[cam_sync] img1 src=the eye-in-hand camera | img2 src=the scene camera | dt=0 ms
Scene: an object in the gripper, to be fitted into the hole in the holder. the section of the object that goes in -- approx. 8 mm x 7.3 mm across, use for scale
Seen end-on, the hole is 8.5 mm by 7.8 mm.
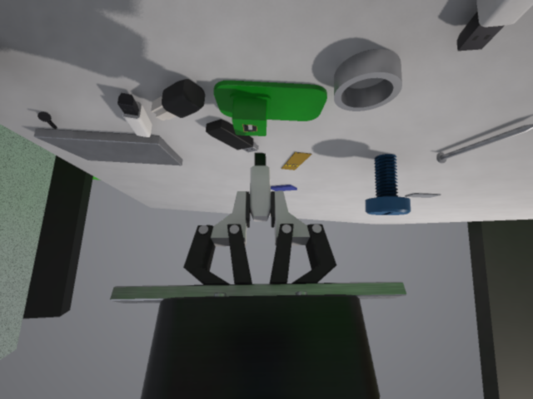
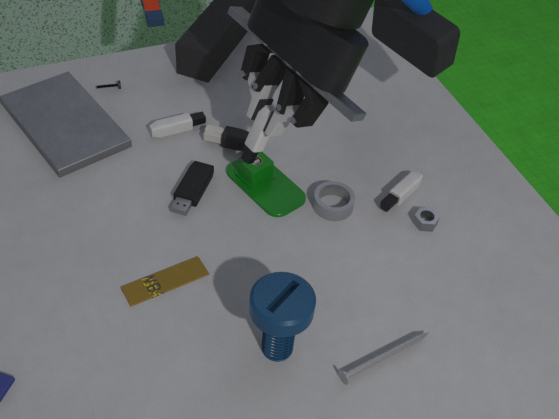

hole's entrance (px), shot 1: (250, 128)

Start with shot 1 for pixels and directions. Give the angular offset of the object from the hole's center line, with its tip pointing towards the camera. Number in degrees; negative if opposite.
-22

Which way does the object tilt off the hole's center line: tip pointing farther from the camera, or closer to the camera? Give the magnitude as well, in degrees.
farther, 22°
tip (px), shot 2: (247, 160)
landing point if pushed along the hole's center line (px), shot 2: (247, 173)
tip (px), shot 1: (260, 156)
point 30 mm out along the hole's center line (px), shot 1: (247, 176)
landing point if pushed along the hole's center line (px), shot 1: (261, 138)
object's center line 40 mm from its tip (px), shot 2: (268, 115)

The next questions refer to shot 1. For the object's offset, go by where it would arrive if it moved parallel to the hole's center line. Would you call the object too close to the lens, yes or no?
No
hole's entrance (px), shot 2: (255, 160)
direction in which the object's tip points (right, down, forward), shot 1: [-0.02, -0.86, 0.51]

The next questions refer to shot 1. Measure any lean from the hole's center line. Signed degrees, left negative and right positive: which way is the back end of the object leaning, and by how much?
+2°

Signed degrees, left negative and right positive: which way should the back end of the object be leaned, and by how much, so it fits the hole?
-2°

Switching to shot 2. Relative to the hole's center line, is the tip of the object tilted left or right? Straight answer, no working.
left

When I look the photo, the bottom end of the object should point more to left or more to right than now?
right
